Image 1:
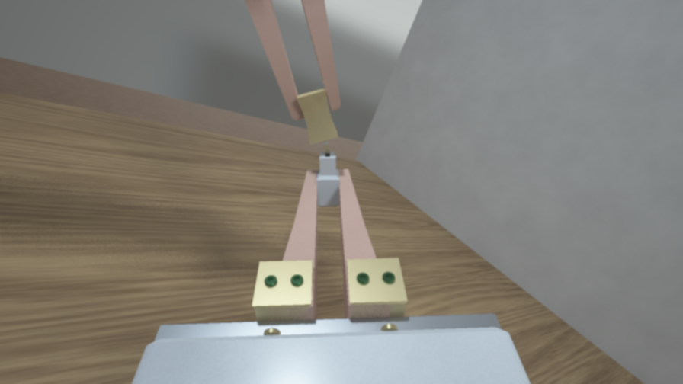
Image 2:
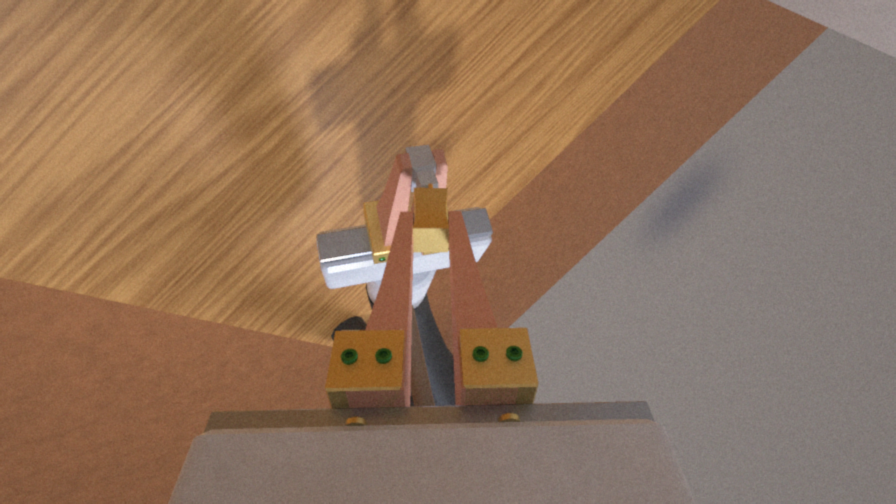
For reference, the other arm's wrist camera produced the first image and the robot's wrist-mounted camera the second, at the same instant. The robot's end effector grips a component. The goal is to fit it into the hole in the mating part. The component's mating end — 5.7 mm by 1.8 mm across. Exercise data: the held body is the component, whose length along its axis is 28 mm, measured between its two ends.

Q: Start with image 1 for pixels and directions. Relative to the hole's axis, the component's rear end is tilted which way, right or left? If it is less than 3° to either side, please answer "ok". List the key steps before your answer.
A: Leading end at (327, 152)
20 mm back along its center line: (316, 110)
If it were straight, that would be at (327, 109)
The difference has a component of 10.8 px left
At about 2.22 px/mm, that's 10.8 / 2.22 = 4.9 mm
Its rear end leans asin(4.9 / 20) = 14° that way, so its leading end points right
Answer: left

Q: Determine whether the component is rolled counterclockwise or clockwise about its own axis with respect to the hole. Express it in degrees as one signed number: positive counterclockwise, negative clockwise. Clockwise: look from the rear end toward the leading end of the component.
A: 2

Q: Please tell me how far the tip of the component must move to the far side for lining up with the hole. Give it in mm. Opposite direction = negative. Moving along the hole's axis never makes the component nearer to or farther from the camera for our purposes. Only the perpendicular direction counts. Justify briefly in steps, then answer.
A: Image 1: leading end at (327, 152), hole at (327, 155)
Image 2: leading end at (430, 188), hole at (429, 194)
Let g be the gap along the axis, d the offset away from image 1's camera, and s the offset to the right in image 1
s ≈ 0.2 mm
In image 1 it looks 1.4 mm out along the axis: 0.96 g + 0.27 d = 1.4
In image 2 it looks -2.2 mm out along the axis: 0.74 g - 0.65 d + 0.19 s = -2.2
Solving: g = 0.4 mm, d = 3.9 mm
Answer: -3.9
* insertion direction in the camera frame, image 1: [0.00, 0.93, 0.37]
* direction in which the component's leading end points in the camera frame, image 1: [0.25, 0.90, 0.35]
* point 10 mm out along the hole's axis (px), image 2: (435, 211)
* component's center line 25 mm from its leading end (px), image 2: (430, 234)
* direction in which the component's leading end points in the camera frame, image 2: [-0.03, -0.78, 0.62]
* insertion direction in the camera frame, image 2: [-0.27, -0.77, 0.57]
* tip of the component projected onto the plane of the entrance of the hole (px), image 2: (430, 187)
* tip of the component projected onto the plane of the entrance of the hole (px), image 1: (327, 152)

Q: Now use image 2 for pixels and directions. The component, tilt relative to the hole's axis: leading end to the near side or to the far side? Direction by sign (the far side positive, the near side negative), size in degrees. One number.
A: 5
